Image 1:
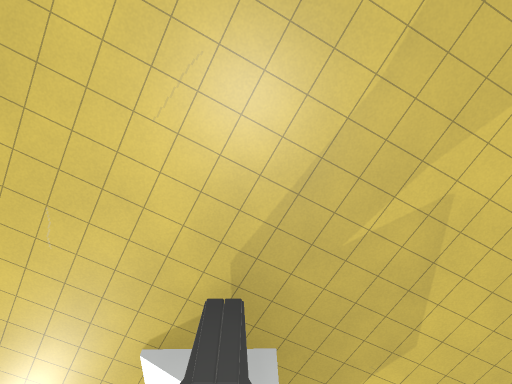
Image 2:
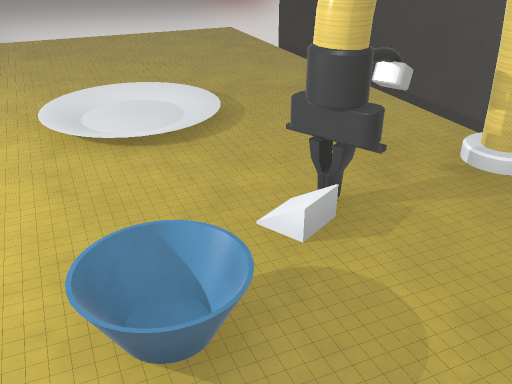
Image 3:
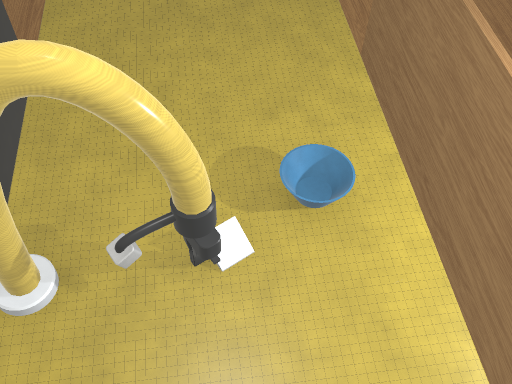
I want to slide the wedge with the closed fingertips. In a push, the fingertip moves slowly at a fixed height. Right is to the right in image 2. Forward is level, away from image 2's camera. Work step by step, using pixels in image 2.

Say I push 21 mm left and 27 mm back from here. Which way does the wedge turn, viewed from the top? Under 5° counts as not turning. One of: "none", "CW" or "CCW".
Center of mass: (303, 211)
Path: (328, 198) to (310, 211)
The line of the push goes through the center of mass.
That leaves almost no lever to turn it.
Answer: none
